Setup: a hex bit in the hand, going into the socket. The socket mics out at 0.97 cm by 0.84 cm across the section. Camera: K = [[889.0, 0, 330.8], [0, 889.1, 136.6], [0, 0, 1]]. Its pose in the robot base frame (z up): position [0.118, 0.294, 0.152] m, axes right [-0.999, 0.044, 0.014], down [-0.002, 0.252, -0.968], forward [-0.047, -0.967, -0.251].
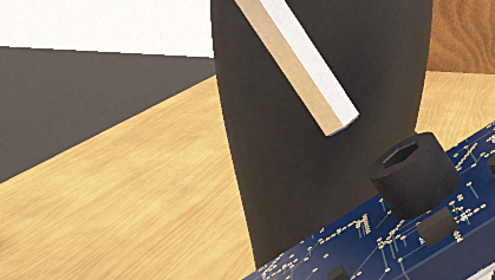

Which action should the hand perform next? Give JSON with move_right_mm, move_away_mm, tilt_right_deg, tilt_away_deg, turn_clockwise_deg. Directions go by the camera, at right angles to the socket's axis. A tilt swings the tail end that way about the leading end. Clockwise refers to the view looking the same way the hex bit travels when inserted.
{"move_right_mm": 6.7, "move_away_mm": 19.8, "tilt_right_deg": 0, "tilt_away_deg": 0, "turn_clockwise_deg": 6}

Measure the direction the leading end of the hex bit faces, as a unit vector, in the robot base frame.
[-0.56, 0.00, -0.83]

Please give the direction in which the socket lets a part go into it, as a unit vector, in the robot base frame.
[-0.56, 0.00, -0.83]

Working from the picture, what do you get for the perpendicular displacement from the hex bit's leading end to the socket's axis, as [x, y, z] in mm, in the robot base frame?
[-4.5, -20.2, 3.0]

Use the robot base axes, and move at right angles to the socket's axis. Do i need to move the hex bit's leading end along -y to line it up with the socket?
Yes
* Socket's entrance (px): (400,154)
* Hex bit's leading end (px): (342,124)
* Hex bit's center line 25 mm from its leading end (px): (272,19)
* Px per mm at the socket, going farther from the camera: 1.3
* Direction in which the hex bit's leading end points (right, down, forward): [0.54, 0.81, 0.23]
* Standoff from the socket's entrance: 17.9 mm
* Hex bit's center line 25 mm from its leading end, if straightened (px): (272,19)
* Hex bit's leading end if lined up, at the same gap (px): (357,89)
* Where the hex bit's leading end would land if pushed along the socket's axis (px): (389,195)
